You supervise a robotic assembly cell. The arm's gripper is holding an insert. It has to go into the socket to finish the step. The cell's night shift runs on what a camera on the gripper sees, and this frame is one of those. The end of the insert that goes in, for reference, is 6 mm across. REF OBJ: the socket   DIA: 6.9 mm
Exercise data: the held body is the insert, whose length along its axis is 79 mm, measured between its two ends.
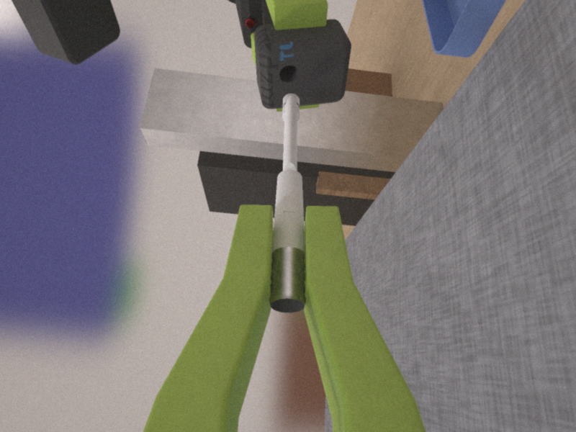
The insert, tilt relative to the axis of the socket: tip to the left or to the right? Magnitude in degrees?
right, 11°

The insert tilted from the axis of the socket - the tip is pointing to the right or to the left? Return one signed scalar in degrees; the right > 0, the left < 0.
+11
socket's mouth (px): [288, 74]
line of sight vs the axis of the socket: 34°
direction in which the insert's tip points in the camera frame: [0.02, -0.80, 0.61]
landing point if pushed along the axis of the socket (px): [287, 89]

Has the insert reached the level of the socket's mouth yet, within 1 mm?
no
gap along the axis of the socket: 6.8 mm
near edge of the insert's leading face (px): [289, 93]
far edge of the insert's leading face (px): [293, 106]
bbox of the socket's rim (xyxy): [279, 65, 298, 82]
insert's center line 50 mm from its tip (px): [289, 208]
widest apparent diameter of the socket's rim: 19 px
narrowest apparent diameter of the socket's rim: 16 px

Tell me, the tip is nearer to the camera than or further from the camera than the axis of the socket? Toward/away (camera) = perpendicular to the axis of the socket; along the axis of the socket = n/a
further

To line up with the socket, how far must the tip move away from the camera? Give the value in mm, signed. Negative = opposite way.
-5.9
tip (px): [291, 100]
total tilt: 11°
